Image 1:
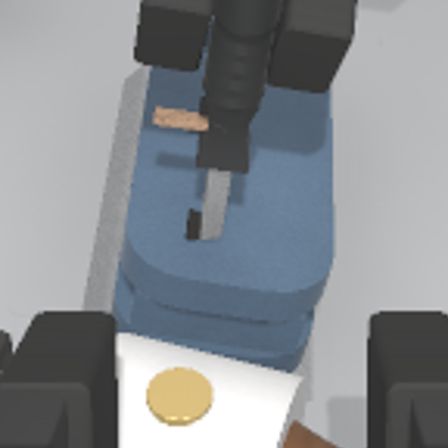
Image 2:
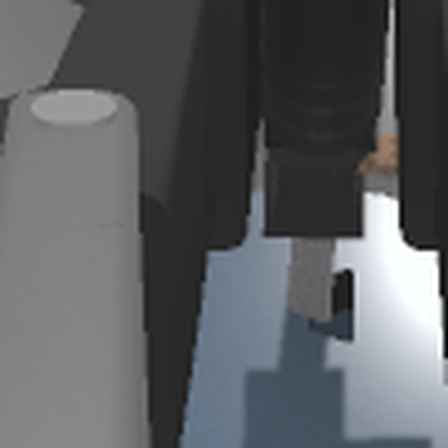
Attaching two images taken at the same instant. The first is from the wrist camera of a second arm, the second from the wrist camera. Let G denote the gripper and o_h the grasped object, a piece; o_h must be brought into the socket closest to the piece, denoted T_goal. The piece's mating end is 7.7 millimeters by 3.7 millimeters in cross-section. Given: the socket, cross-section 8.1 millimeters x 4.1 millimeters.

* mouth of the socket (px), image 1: [198, 226]
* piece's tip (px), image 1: [211, 226]
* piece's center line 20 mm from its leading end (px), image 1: [225, 136]
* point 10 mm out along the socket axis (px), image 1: [207, 183]
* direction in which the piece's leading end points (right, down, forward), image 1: [-0.14, 0.77, 0.62]
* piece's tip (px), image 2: [310, 288]
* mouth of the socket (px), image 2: [332, 305]
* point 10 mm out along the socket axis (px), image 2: [331, 247]
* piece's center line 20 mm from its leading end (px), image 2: [316, 168]
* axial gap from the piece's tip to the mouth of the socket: 1.4 mm
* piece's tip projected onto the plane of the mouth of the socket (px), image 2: [310, 296]
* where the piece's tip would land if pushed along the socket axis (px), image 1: [209, 231]
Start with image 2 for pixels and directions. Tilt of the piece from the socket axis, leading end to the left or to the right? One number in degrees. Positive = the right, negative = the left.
-2
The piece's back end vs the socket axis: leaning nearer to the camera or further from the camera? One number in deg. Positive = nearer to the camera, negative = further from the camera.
1
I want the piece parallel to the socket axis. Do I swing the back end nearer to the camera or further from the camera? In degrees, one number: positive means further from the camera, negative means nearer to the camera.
1
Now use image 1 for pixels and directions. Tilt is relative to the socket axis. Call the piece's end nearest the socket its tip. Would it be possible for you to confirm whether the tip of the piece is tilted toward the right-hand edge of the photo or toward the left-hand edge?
It is tilted toward the right-hand edge.
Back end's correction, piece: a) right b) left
a
